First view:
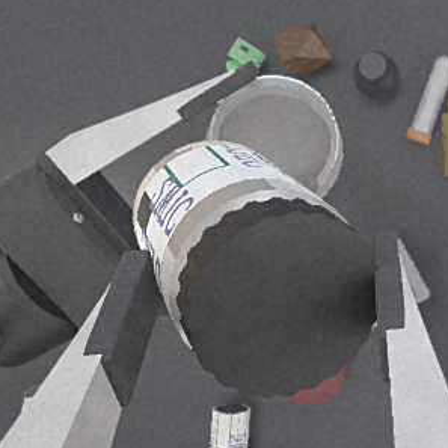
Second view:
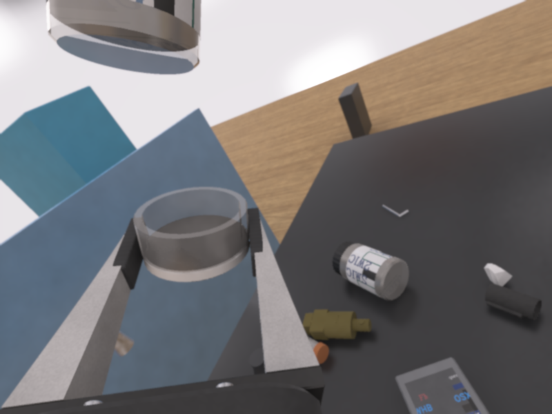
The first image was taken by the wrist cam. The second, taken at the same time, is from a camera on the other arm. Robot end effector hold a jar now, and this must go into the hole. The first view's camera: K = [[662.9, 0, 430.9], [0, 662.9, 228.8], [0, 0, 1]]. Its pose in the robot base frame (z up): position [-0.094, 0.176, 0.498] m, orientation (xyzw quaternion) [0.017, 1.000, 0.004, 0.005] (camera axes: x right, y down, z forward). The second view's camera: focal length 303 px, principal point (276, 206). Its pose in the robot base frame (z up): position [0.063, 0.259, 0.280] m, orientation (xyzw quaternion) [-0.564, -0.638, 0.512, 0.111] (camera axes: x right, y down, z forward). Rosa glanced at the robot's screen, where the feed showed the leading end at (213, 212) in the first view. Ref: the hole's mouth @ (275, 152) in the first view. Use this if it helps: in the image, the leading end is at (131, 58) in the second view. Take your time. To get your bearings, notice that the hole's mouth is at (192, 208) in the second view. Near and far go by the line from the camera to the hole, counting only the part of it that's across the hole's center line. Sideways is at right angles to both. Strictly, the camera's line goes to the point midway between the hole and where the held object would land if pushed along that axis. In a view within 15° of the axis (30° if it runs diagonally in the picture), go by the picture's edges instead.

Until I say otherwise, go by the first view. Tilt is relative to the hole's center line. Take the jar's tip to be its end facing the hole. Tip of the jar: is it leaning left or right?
Left.

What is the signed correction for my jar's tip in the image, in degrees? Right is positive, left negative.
17°

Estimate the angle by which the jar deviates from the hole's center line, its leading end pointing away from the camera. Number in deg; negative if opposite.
+6

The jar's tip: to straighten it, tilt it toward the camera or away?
Toward, by 6°.

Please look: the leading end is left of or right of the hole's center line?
Left

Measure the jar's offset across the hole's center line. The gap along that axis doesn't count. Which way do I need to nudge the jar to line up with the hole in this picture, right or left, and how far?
Right, 18.2 mm
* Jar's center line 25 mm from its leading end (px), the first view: (233, 237)
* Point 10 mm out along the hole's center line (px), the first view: (275, 159)
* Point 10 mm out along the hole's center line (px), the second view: (189, 190)
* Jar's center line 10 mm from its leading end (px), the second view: (130, 26)
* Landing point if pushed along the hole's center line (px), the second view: (166, 226)
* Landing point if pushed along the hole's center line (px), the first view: (227, 154)

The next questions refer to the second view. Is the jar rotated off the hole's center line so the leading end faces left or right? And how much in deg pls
10° left

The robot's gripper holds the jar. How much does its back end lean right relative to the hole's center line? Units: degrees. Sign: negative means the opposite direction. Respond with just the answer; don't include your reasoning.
+10
